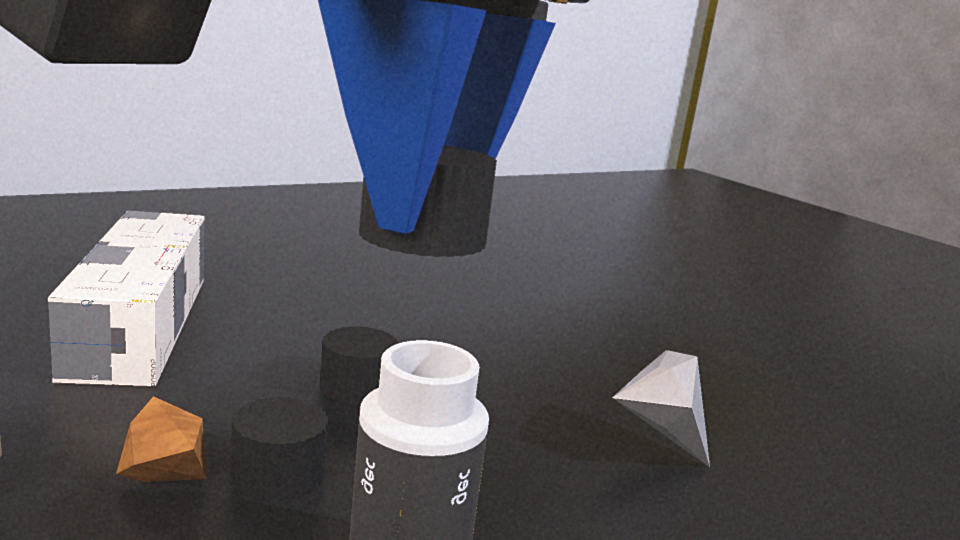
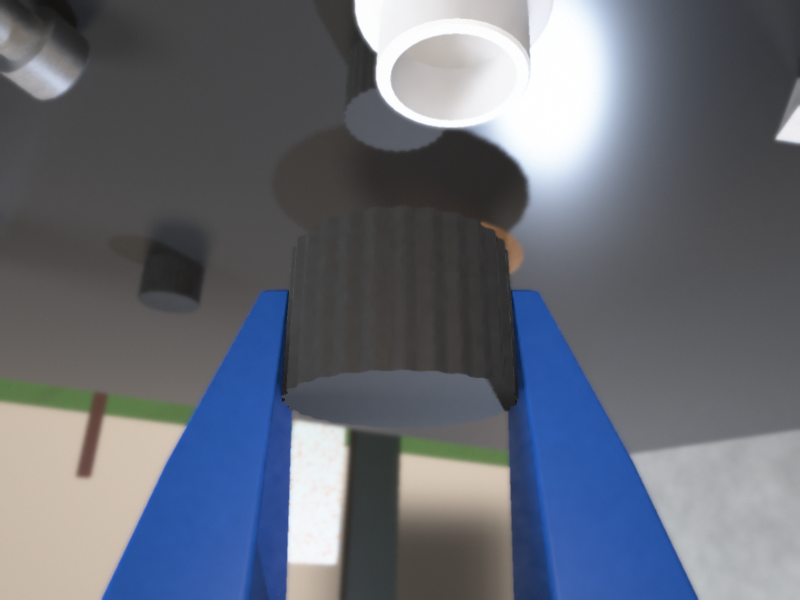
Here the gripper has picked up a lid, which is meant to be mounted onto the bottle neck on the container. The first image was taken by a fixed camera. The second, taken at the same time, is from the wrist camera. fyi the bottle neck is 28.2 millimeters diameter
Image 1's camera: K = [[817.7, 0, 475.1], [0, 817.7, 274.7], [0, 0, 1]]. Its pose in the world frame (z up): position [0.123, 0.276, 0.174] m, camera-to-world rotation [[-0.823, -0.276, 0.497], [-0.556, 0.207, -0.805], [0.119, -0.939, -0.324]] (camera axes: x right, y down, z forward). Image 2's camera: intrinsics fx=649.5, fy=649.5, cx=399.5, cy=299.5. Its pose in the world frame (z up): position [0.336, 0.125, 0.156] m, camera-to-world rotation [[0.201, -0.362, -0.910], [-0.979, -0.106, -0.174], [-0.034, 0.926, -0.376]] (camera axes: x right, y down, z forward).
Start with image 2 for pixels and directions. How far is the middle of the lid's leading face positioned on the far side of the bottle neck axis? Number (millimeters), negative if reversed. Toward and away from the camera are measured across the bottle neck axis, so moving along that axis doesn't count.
-3

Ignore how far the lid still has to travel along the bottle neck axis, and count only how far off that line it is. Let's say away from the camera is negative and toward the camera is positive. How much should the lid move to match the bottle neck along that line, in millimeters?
-3 mm

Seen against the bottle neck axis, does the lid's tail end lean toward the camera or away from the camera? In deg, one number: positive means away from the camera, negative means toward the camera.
-1

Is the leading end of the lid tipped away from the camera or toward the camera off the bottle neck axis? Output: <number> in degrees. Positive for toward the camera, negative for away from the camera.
-1

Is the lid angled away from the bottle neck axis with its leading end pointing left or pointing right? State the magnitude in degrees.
left, 2°
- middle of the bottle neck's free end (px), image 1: (430, 360)
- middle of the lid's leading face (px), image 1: (422, 238)
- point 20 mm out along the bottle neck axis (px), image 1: (438, 295)
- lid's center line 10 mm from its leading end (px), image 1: (426, 201)
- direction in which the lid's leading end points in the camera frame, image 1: [-0.12, 0.95, 0.29]
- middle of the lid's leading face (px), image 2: (400, 261)
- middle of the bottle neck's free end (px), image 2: (453, 80)
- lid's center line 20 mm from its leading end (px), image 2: (400, 385)
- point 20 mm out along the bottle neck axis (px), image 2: (452, 174)
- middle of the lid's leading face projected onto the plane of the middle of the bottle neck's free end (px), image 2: (407, 69)
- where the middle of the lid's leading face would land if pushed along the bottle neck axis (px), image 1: (409, 368)

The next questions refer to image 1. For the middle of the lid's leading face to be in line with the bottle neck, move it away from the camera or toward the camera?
away

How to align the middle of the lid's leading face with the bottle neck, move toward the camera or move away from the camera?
away

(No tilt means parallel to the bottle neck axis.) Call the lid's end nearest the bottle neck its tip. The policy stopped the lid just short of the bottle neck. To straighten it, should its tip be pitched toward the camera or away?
Its tip should be pitched away from the camera.
